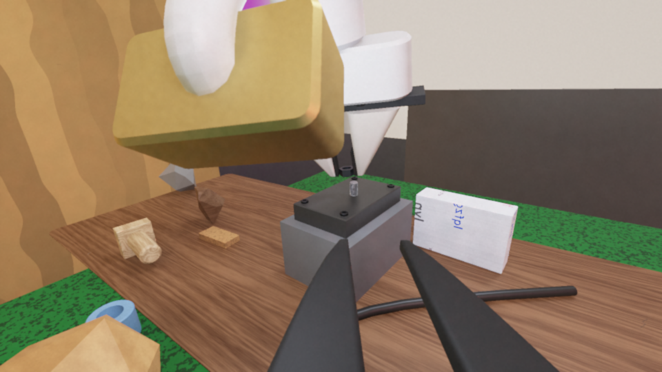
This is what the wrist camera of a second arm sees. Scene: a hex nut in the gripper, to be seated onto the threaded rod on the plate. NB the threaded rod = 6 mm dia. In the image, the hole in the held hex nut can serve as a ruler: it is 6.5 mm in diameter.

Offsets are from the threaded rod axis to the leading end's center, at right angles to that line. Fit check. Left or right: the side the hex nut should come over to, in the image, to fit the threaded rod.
Right
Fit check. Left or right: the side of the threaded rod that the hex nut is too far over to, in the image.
Left
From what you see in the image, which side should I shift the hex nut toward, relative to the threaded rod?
The right
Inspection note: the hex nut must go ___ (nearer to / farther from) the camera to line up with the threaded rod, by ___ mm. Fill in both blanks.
Nearer to, 3.5 mm
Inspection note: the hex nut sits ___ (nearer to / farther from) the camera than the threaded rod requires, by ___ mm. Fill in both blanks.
Farther from, 3.5 mm
